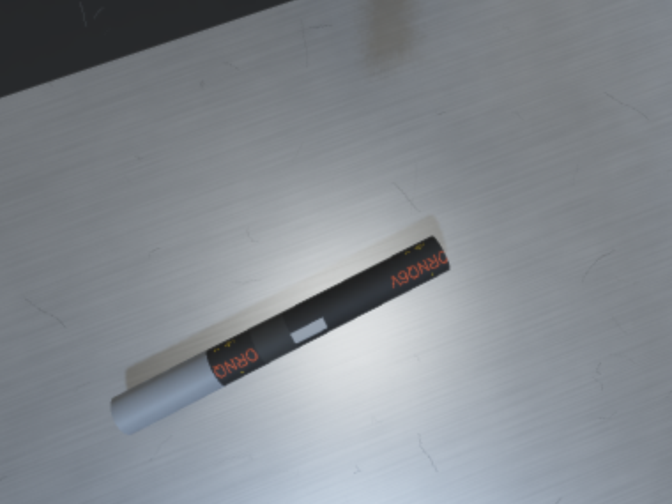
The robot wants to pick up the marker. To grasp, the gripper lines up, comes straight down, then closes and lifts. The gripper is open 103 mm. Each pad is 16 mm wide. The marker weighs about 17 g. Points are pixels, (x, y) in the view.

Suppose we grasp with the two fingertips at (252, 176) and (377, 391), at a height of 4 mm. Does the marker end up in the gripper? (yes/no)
yes
